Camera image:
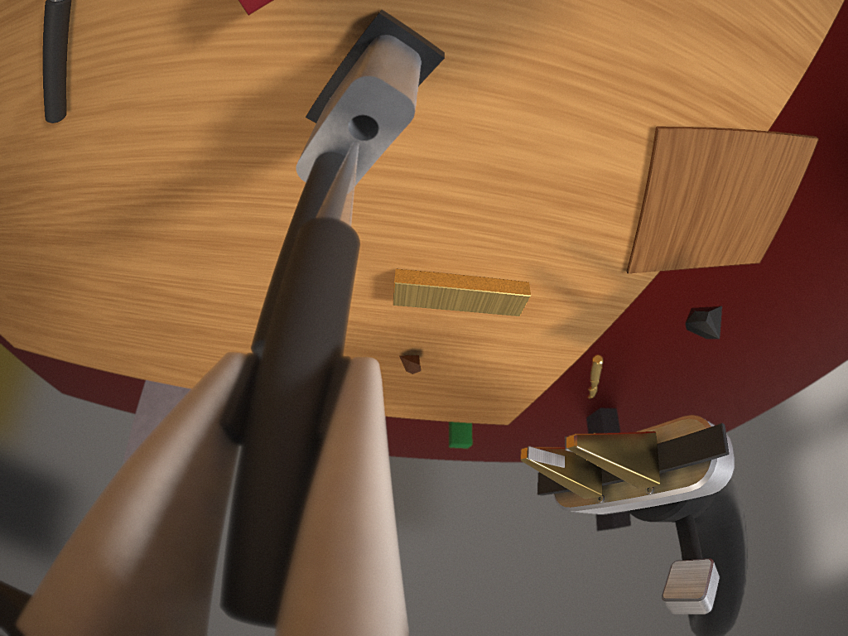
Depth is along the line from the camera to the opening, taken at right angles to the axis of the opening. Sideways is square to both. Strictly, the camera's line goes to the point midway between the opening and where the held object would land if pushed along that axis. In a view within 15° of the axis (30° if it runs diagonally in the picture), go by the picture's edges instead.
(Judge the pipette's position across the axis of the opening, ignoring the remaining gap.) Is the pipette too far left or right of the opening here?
left
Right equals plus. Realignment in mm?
0.8 mm
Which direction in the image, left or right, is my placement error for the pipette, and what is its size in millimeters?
Left, 0.8 mm
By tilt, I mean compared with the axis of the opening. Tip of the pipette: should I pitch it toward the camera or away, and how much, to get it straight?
Toward, 3.1°
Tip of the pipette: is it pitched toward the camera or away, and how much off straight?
Away, 3.1°
